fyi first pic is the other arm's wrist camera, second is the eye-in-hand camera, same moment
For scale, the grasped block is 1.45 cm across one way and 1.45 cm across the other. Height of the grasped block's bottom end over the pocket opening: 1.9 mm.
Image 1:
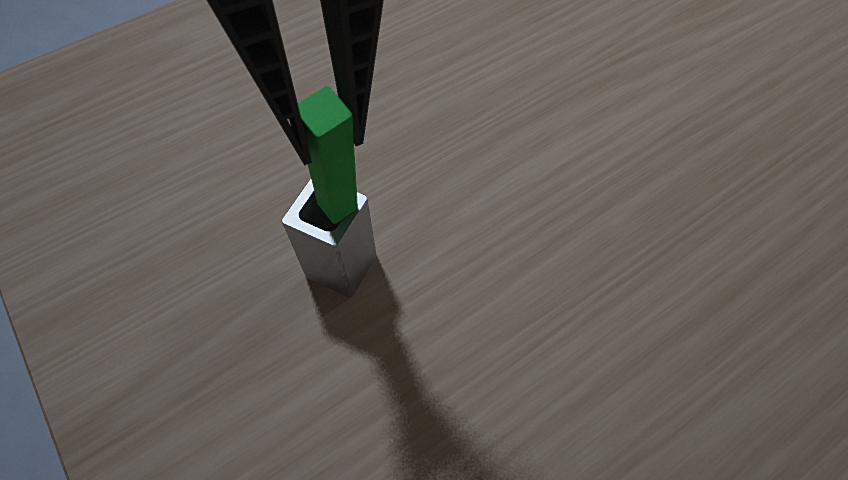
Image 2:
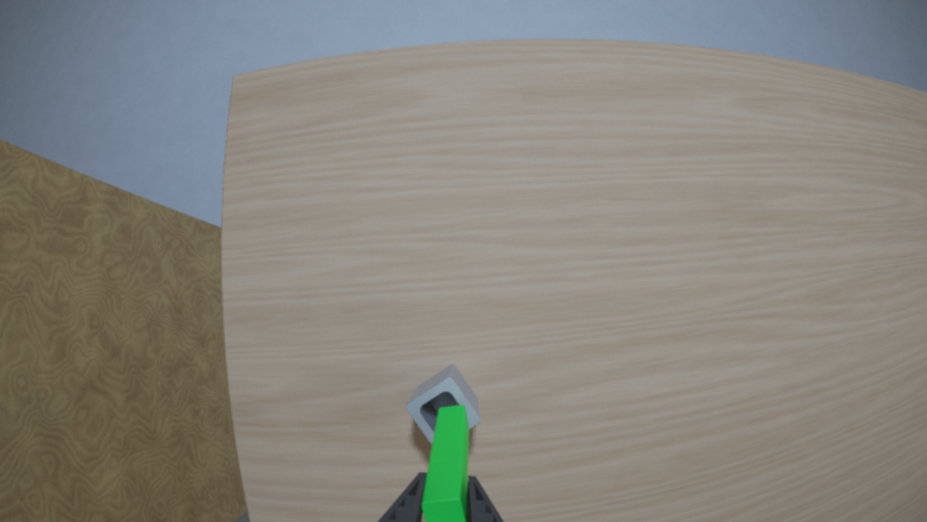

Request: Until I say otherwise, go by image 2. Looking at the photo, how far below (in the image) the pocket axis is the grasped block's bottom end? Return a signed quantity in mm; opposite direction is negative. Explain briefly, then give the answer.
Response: Tip at (453, 418), pocket at (443, 413)
Gap along the axis ≈ 1.9 mm
Pushed straight in, it lands at (454, 417)
Its miss has a component of 3.5 px toward the bottom of the picture
Scale that way ≈ 1.77 px/mm
Offset = 3.5 / 1.77 = 2.0 mm
=> 2.0
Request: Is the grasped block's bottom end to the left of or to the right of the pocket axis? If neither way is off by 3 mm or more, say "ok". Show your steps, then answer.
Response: Tip at (453, 418), pocket at (443, 413)
Gap along the axis ≈ 1.9 mm
Pushed straight in, it lands at (454, 417)
Its miss has a component of 11.0 px to the right
Scale that way ≈ 1.85 px/mm
Offset = 11.0 / 1.85 = 5.9 mm
=> Right
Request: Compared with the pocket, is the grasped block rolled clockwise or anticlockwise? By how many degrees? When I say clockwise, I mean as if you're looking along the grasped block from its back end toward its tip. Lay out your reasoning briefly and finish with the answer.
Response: Across its tip, its midline runs from (440, 419) to (467, 416)
Matched to the pocket, that would run from (442, 424) to (465, 411)
So it's rolled about 24° clockwise
=> 24° clockwise
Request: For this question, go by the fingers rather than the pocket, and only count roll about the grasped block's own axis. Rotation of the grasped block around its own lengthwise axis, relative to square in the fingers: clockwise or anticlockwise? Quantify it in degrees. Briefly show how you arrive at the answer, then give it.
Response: Across its tip, its midline runs from (440, 419) to (467, 416)
Square in the fingers, that would run from (440, 417) to (467, 419)
So it's rolled about 14° anticlockwise
=> 14° anticlockwise
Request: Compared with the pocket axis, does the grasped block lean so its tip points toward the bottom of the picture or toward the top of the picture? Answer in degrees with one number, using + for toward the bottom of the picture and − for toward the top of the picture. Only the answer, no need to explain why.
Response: -12
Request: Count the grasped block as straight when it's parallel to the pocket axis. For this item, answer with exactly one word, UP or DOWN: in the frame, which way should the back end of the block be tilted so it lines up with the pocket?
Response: UP
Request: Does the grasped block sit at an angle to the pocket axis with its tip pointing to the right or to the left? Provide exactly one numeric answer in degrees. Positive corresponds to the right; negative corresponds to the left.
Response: 1
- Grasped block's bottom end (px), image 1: (337, 204)
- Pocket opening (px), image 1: (324, 209)
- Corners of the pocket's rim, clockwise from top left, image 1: (317, 184), (354, 200), (332, 234), (294, 217)
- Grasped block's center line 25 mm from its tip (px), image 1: (334, 184)
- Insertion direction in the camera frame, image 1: [0.00, 0.48, 0.88]
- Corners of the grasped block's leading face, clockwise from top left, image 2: (438, 408), (464, 404), (469, 427), (443, 431)
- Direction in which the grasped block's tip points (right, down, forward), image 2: [0.02, -0.09, 1.00]
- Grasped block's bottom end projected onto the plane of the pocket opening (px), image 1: (338, 206)
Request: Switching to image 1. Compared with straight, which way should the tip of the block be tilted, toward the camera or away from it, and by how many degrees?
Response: Toward the camera, 12°
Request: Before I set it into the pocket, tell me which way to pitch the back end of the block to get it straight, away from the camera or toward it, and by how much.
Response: Away from the camera by 12°
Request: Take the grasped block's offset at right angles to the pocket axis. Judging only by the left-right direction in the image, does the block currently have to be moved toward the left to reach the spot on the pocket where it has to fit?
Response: Yes
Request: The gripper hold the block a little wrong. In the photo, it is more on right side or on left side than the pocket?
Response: Right side
